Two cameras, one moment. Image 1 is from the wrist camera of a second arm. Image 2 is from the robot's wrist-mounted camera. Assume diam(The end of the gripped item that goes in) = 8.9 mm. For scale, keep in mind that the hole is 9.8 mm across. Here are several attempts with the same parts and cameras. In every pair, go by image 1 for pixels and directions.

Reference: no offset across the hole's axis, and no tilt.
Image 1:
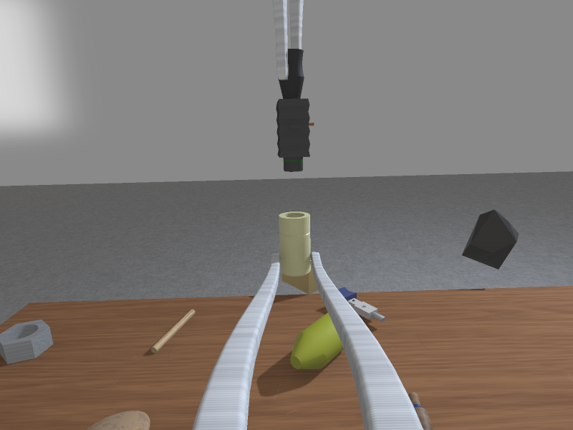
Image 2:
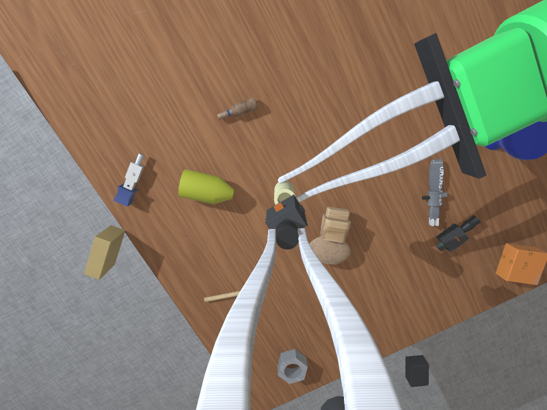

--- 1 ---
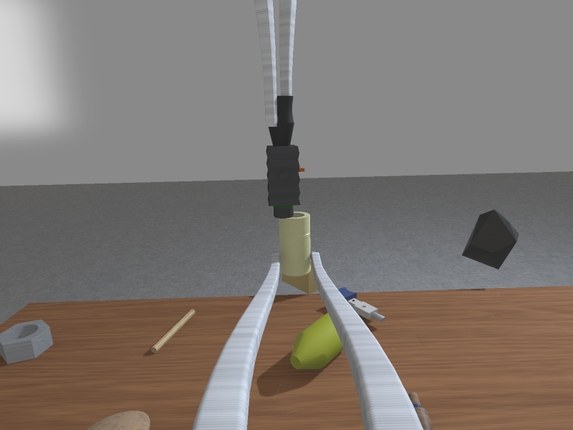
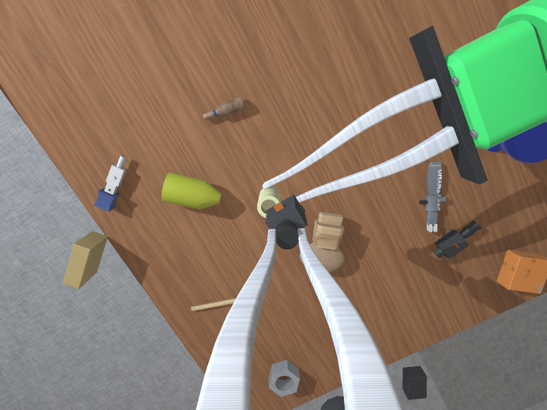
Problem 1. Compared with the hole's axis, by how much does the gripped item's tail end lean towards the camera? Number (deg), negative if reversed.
0.0
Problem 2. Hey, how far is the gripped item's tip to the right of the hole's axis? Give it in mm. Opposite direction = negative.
-4.9
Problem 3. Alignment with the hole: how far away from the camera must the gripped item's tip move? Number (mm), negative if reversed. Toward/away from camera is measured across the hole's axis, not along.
9.0
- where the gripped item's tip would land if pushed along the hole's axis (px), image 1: [283, 219]

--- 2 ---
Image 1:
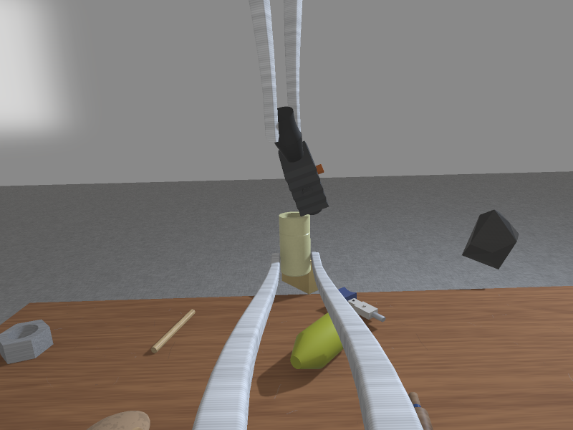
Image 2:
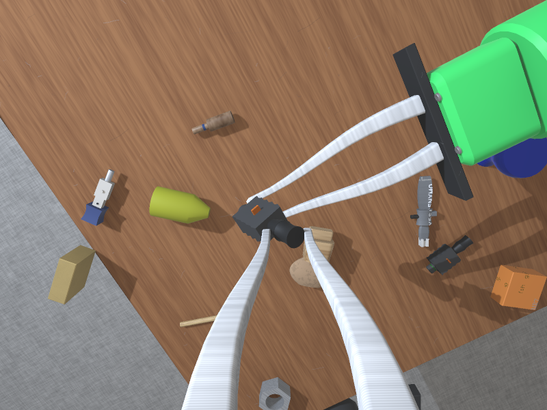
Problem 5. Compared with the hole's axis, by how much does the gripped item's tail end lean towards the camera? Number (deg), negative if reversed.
31.7
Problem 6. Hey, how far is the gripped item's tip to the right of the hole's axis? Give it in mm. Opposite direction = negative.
9.3
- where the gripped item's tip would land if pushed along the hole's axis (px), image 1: [314, 214]
